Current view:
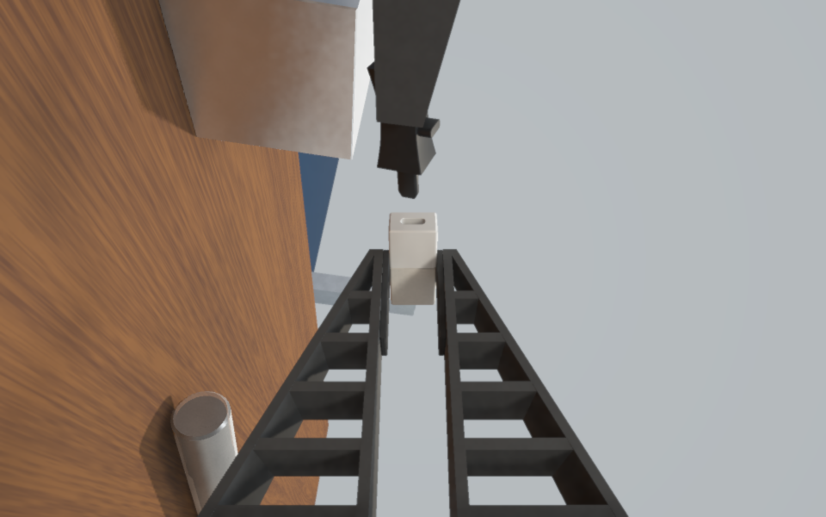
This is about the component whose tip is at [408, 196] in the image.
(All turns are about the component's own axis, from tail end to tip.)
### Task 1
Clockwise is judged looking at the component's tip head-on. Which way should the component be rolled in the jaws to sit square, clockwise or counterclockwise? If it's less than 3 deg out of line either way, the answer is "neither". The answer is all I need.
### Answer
clockwise

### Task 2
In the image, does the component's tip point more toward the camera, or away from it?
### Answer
away

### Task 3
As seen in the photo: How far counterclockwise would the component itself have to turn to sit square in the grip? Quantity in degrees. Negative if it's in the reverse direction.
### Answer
+22

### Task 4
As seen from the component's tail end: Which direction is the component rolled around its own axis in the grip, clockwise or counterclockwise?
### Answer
clockwise
